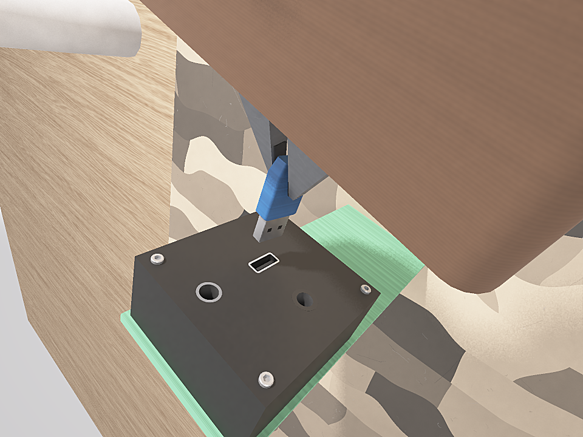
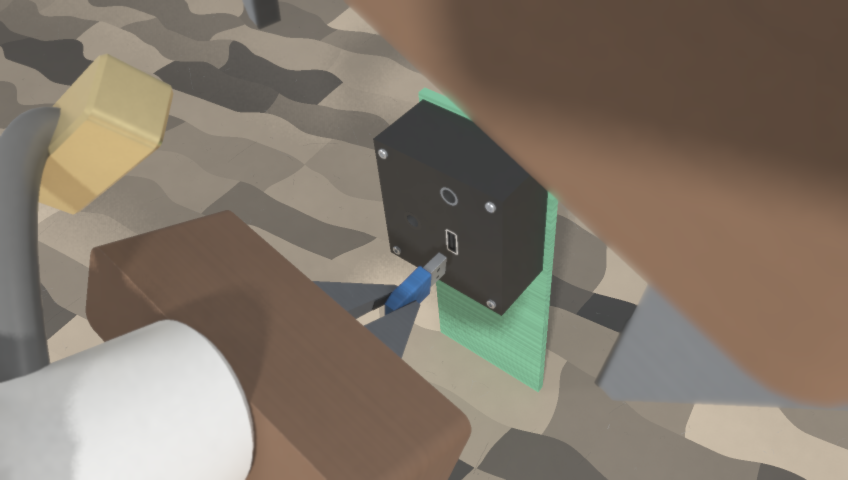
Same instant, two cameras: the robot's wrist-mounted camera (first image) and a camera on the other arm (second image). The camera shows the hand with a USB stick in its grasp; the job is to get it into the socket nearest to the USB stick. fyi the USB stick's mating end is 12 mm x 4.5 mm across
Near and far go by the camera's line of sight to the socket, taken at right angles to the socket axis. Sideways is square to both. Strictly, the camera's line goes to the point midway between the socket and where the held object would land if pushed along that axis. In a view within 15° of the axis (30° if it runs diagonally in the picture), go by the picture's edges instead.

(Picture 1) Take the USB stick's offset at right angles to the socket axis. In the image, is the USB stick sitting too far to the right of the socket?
No
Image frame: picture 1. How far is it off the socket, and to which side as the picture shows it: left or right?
2.5 mm to the left
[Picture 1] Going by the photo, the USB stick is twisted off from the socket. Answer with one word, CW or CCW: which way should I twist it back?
CCW
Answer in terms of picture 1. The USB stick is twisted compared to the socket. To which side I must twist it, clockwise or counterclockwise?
Counterclockwise
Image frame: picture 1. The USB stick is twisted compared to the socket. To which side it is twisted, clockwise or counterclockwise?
Clockwise
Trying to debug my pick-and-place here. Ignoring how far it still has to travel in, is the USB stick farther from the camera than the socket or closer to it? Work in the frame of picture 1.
Farther
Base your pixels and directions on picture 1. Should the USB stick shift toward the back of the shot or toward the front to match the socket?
Toward the front
